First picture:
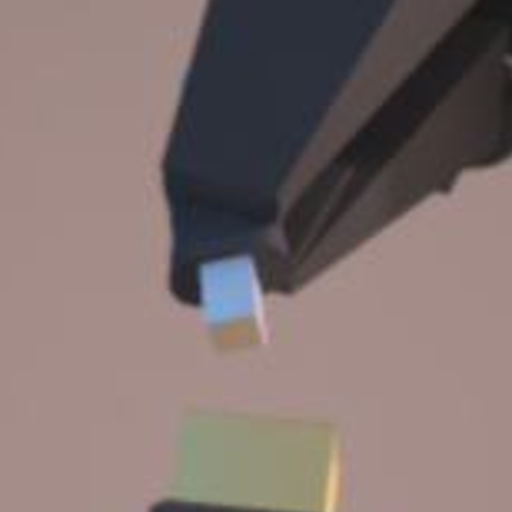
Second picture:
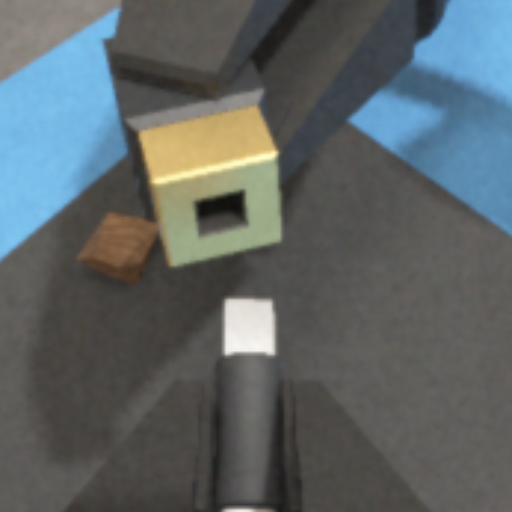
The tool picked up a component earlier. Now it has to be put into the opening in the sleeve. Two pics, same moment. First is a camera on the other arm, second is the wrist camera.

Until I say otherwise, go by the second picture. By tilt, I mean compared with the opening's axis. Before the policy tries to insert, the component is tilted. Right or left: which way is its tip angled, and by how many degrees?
Right, 16.8 degrees
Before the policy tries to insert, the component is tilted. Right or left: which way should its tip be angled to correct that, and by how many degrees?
Left, 16.8 degrees
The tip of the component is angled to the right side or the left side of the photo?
It is angled to the right side.
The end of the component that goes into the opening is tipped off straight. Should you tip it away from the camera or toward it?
away
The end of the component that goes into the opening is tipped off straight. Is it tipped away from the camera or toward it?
toward
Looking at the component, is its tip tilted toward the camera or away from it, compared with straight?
toward
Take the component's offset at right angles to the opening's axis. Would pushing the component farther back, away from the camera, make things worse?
Yes
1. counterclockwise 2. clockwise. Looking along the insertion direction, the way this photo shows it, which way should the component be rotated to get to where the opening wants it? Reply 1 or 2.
1
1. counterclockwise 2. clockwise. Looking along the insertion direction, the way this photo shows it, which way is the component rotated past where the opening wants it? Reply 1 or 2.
2
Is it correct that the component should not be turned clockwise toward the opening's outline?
Yes
